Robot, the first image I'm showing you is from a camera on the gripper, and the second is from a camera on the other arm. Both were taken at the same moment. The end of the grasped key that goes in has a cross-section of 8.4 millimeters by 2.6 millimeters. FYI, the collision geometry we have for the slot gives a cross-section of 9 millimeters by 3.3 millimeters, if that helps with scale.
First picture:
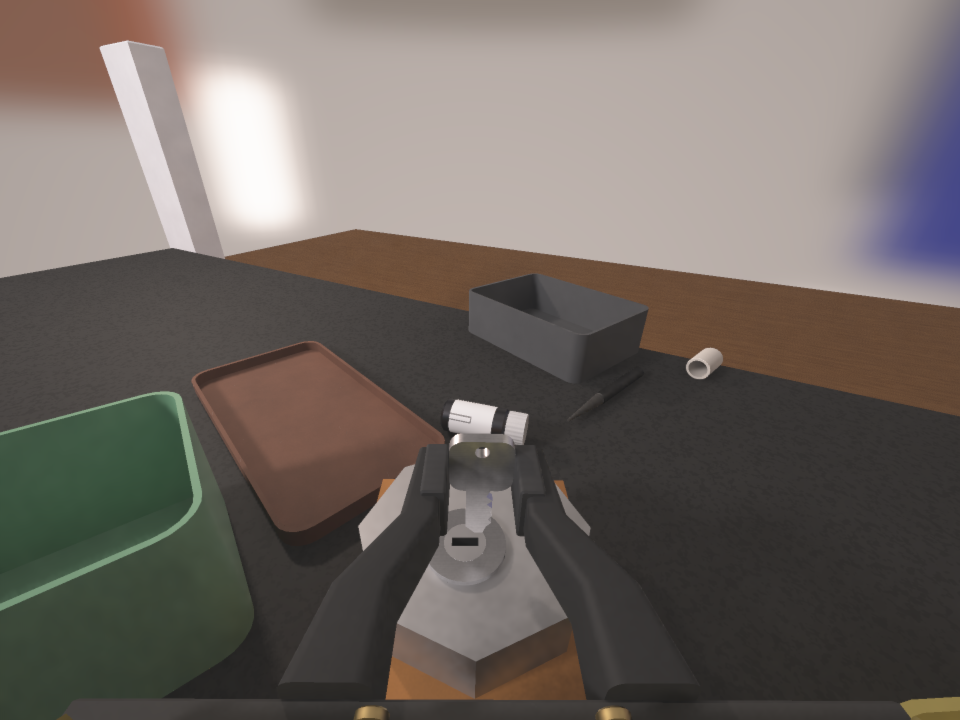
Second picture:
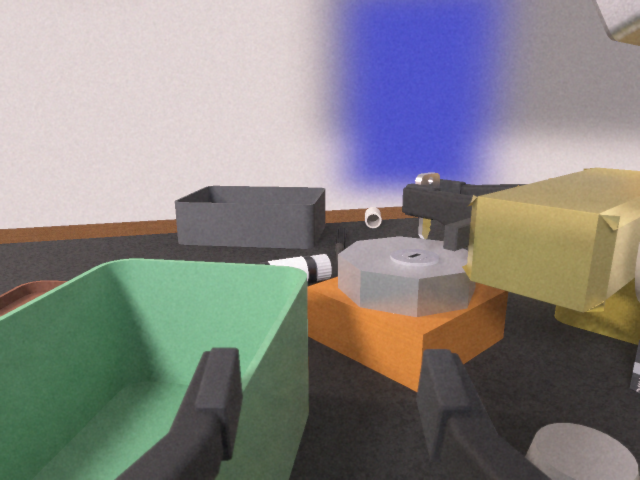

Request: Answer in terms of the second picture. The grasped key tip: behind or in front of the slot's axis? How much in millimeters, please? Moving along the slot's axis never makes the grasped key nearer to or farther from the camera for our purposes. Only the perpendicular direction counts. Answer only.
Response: behind, 2 mm

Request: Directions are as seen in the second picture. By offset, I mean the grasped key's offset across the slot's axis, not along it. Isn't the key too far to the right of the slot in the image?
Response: Yes

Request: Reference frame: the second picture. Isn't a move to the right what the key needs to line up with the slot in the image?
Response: No
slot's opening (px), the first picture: (465, 541)
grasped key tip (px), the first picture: (478, 529)
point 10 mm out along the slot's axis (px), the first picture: (465, 521)
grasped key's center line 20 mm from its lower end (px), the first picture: (480, 484)
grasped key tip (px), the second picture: (424, 238)
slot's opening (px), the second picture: (414, 255)
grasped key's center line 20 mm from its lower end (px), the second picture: (426, 204)
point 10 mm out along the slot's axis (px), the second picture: (415, 239)
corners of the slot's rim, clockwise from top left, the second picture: (407, 256), (417, 253), (421, 254), (412, 257)
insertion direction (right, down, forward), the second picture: [0.01, 0.96, 0.28]
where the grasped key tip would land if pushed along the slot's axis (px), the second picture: (423, 255)
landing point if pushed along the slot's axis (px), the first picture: (477, 549)

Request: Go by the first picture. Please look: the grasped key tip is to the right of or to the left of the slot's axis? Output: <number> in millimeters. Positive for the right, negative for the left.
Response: 4

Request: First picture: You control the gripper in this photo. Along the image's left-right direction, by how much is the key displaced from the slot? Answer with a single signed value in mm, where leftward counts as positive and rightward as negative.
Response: -4 mm

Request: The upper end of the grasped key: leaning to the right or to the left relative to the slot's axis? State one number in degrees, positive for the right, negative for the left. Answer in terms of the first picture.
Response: 1
